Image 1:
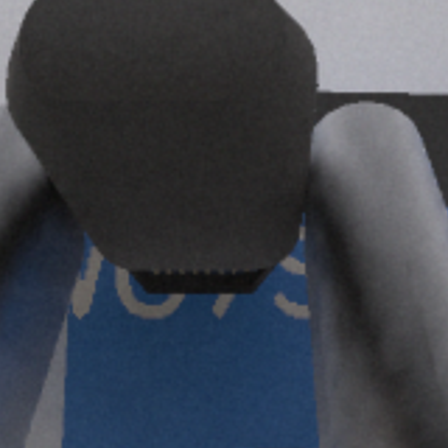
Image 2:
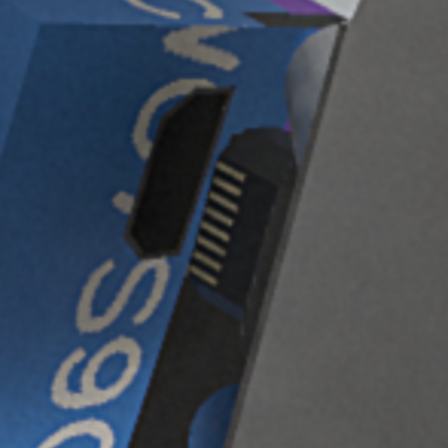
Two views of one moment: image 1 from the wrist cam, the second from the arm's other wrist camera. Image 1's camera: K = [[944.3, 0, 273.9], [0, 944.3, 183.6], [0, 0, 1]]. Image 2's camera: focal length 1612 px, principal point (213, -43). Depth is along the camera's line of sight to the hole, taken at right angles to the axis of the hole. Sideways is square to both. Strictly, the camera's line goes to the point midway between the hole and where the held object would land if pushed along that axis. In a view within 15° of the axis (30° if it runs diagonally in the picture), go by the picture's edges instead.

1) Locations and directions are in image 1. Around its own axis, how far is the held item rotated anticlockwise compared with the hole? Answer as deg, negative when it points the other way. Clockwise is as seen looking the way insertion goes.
-1
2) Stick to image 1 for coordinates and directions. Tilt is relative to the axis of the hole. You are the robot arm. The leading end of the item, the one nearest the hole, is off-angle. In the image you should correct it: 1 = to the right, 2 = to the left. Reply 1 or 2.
2
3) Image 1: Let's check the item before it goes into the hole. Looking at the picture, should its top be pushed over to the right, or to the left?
Right
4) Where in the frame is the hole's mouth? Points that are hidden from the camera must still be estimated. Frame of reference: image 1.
(200, 256)
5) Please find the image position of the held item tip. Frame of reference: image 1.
(202, 241)
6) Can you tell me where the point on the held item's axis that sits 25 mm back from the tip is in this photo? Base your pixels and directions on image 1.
(184, 169)
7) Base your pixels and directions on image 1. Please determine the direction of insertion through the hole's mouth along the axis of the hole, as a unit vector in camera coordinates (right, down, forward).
[-0.10, 0.31, 0.95]
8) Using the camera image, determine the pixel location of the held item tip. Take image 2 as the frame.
(227, 211)
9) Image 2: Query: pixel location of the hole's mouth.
(175, 174)
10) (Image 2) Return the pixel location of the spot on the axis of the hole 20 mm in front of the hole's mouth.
(317, 274)
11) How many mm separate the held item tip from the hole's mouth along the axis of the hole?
8 mm
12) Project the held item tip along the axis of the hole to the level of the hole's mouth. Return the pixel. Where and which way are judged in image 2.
(174, 174)
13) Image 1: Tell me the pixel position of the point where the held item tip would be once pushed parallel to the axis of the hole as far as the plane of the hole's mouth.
(201, 257)
